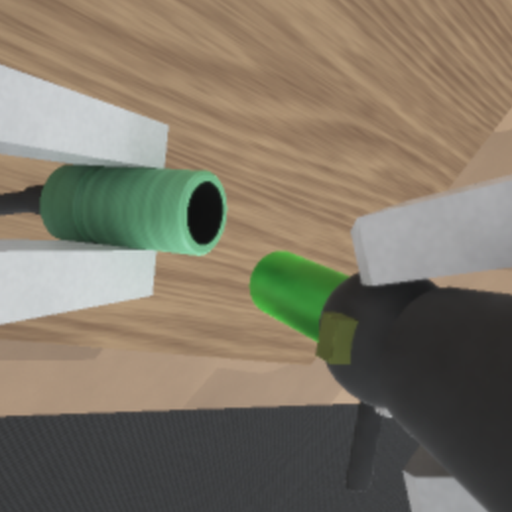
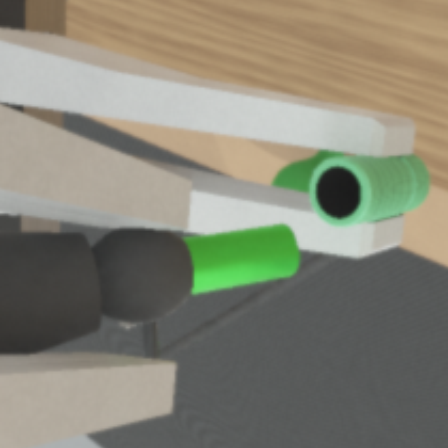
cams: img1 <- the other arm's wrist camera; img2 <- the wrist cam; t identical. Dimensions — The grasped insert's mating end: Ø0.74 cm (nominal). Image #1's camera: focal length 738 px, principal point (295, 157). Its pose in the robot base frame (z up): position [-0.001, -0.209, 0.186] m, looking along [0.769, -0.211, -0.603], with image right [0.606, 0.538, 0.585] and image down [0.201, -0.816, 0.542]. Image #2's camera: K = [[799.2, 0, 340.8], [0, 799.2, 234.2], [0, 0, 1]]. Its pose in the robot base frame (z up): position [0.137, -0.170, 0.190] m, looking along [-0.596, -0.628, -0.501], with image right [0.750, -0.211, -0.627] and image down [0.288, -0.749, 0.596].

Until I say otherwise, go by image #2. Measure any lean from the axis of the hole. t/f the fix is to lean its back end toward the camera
true
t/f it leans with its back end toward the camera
false
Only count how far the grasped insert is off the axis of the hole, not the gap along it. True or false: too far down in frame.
True
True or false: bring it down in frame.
False
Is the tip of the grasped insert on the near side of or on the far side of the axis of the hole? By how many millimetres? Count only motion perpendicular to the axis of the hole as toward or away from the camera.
3.4 mm to the far side
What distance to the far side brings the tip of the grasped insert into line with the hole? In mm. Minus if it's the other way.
-3.4
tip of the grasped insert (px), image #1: (276, 281)
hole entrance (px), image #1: (205, 213)
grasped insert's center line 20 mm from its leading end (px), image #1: (384, 333)
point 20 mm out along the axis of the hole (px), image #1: (354, 225)
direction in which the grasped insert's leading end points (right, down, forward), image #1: [-0.52, -0.10, 0.85]
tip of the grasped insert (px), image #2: (287, 249)
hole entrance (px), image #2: (338, 192)
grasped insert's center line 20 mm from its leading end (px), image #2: (145, 272)
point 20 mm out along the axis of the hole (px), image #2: (261, 205)
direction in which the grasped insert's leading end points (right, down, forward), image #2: [0.86, -0.14, 0.48]
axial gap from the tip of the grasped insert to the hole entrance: 11.2 mm
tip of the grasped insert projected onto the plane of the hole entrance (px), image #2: (328, 238)
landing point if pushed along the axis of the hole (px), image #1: (196, 271)
